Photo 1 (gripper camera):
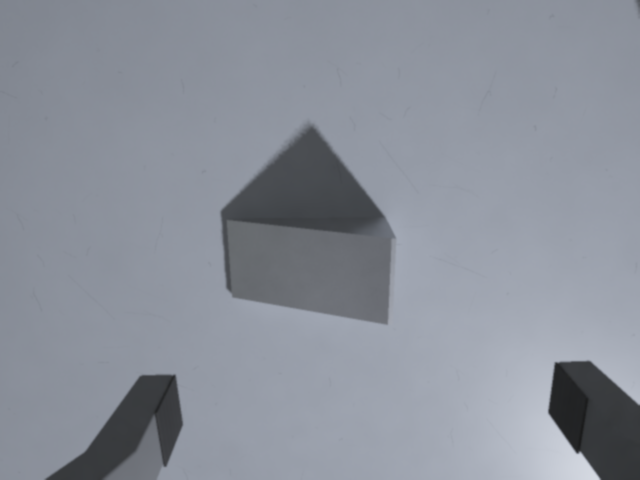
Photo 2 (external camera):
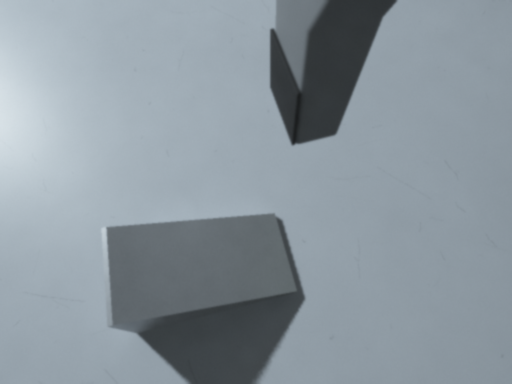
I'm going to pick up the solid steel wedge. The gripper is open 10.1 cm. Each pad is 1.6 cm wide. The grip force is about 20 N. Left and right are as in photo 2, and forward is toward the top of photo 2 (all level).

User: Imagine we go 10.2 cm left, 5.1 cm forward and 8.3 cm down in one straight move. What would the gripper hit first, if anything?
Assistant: Nothing
